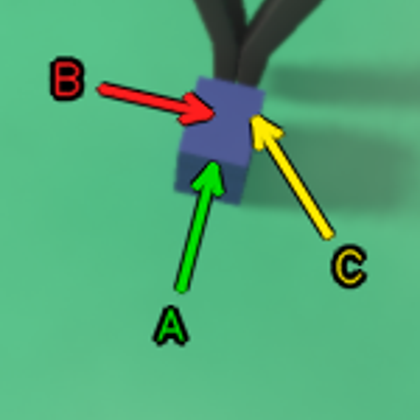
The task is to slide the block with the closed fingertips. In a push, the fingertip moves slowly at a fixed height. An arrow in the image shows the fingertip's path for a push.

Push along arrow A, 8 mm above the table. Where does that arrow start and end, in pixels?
From [181, 288] to [213, 167]

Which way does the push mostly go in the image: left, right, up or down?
up

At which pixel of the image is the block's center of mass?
[219, 141]

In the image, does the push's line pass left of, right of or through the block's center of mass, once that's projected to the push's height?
Through it

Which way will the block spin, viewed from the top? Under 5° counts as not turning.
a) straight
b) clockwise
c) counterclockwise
a
